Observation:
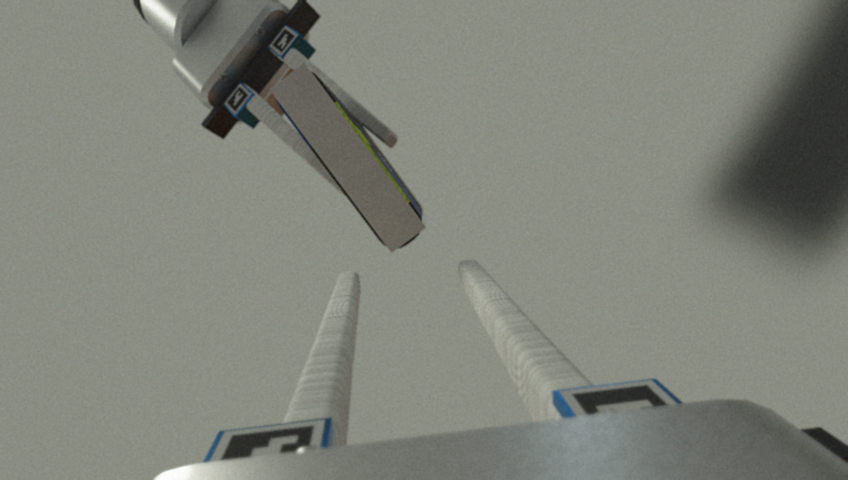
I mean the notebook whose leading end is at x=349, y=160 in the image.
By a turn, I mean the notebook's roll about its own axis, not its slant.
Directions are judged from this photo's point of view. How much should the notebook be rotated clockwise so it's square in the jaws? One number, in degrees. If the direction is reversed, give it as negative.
-14

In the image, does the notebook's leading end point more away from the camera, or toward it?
toward
